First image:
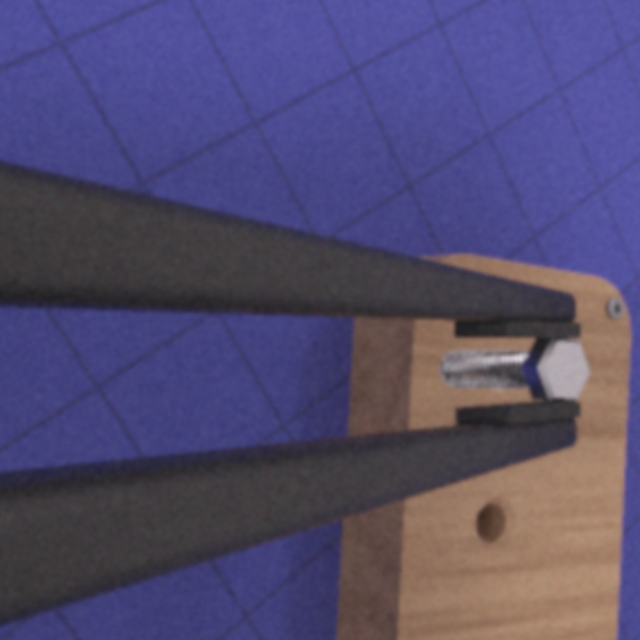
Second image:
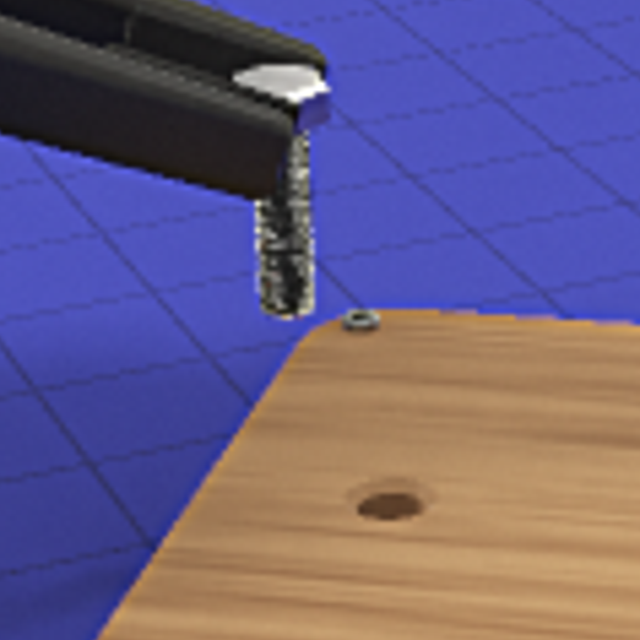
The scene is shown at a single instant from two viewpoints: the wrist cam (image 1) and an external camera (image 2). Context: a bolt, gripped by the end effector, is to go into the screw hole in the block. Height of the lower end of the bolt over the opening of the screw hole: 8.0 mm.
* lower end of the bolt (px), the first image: (454, 369)
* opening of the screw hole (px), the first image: (495, 523)
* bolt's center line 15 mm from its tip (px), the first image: (520, 369)
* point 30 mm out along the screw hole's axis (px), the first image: (625, 537)
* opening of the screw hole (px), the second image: (390, 498)
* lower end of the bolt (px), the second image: (287, 308)
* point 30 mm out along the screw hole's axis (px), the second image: (378, 210)
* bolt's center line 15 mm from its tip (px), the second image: (281, 171)
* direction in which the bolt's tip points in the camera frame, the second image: [0.03, 0.85, 0.52]
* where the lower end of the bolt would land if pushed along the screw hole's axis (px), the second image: (291, 378)
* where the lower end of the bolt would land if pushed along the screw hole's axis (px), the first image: (421, 368)
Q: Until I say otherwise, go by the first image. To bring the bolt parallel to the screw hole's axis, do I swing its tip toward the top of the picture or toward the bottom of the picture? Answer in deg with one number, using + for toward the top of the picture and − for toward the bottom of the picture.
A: 0
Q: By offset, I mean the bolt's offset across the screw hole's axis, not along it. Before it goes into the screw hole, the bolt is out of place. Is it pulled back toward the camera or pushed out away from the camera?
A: Pulled back
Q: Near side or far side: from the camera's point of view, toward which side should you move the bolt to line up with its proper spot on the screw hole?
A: Far side
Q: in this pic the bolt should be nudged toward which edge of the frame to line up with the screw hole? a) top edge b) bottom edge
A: b
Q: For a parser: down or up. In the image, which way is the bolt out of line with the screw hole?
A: up
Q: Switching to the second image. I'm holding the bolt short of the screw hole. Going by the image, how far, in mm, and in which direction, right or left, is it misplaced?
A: 9 mm, left
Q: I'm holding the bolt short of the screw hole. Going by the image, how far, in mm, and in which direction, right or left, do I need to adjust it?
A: 9 mm, right
